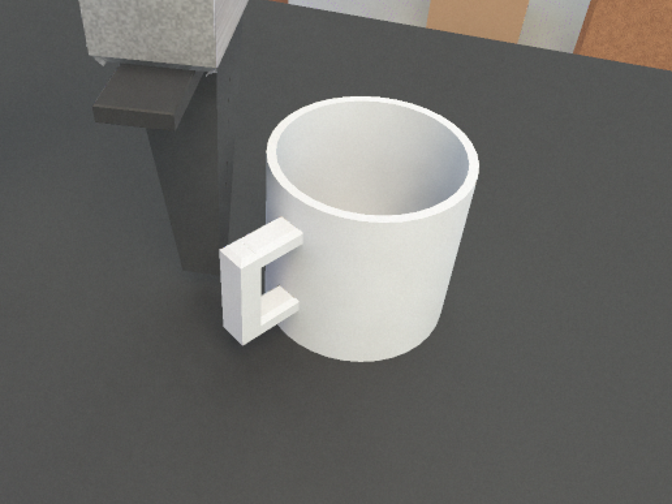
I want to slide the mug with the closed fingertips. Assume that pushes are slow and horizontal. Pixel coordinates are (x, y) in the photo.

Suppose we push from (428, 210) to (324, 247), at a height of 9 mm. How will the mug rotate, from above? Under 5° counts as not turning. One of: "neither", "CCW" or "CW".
CCW
